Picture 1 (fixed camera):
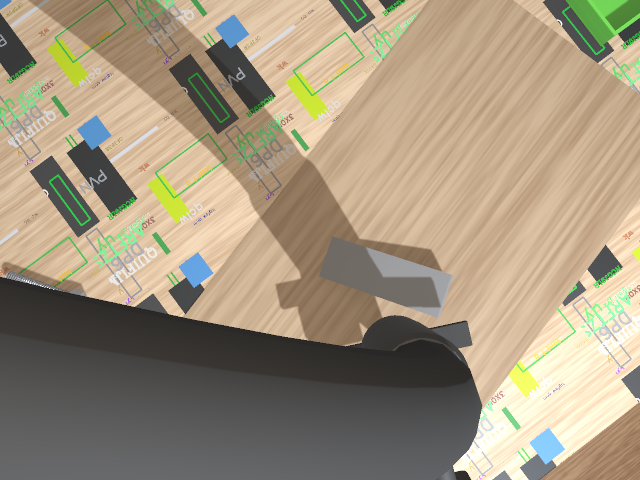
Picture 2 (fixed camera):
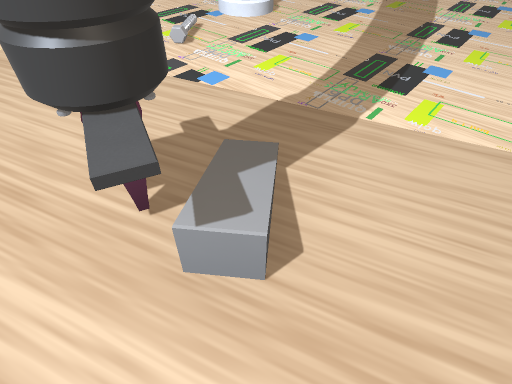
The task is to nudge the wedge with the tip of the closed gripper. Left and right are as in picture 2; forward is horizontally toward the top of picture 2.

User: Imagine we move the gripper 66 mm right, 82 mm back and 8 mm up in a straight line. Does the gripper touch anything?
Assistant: Yes.
